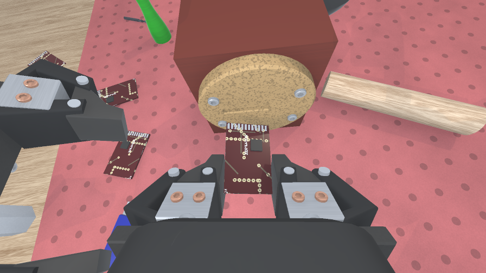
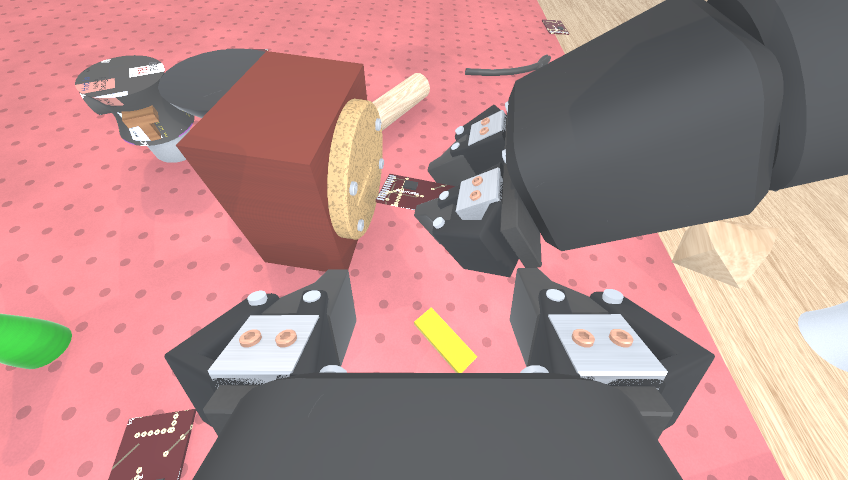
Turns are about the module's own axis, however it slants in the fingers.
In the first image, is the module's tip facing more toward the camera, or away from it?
away

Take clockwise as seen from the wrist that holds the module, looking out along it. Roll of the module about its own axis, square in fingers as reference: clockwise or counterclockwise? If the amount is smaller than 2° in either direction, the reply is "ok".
clockwise

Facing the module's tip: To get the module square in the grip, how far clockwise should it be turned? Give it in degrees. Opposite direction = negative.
10

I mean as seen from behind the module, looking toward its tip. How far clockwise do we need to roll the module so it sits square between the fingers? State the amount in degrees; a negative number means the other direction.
-10

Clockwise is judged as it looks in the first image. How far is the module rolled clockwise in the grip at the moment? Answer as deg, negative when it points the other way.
10
